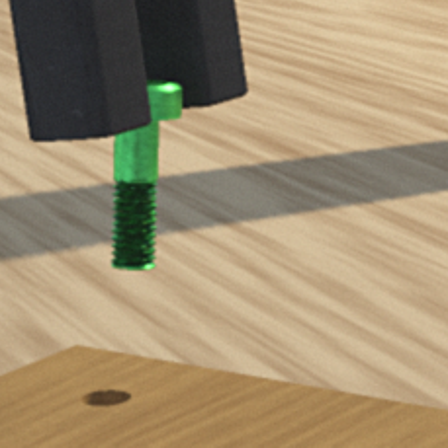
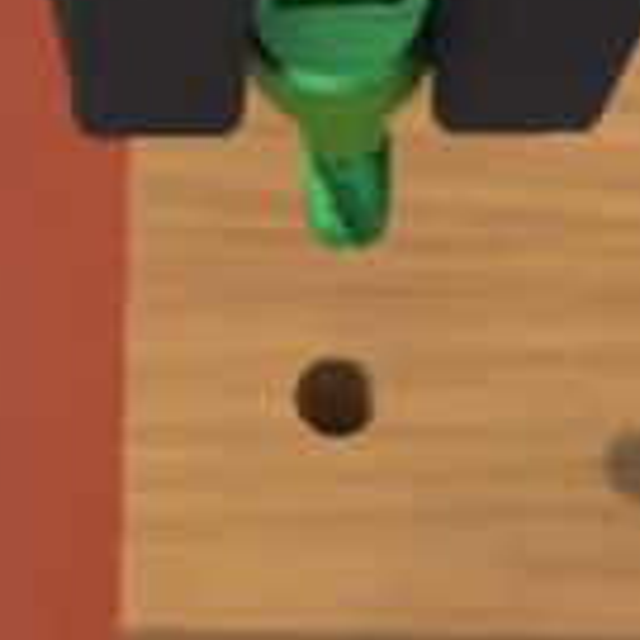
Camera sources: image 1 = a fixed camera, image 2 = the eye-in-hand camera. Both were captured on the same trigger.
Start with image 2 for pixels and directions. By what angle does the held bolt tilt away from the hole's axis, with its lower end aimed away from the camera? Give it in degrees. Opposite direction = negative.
1
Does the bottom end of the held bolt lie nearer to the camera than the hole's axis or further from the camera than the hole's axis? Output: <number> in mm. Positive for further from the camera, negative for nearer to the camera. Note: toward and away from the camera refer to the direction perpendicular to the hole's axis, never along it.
4.8
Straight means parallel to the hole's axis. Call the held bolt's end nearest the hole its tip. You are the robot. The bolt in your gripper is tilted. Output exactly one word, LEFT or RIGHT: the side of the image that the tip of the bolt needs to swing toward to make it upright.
LEFT
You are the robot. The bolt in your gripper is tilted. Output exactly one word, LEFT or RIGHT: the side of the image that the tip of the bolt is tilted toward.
RIGHT
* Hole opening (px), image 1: (105, 398)
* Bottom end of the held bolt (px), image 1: (133, 267)
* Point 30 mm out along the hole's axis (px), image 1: (94, 174)
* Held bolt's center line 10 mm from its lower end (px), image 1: (135, 190)
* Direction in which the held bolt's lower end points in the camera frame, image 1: [-0.03, 1.00, 0.02]
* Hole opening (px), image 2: (336, 397)
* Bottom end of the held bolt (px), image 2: (348, 214)
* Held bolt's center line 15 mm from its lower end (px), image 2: (342, 87)
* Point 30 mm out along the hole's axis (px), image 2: (380, 189)
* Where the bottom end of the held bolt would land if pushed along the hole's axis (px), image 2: (326, 336)
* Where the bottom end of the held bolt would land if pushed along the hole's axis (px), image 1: (139, 401)
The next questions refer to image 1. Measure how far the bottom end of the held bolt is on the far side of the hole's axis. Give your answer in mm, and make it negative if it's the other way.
-2.6
